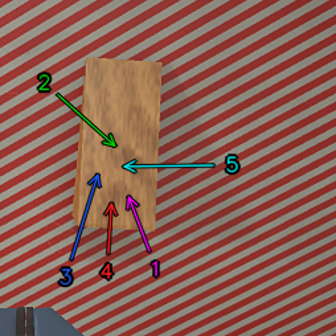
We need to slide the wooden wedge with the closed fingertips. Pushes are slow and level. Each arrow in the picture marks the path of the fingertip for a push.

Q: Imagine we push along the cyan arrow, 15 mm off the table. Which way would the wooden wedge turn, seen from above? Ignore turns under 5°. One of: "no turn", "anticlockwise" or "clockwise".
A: no turn
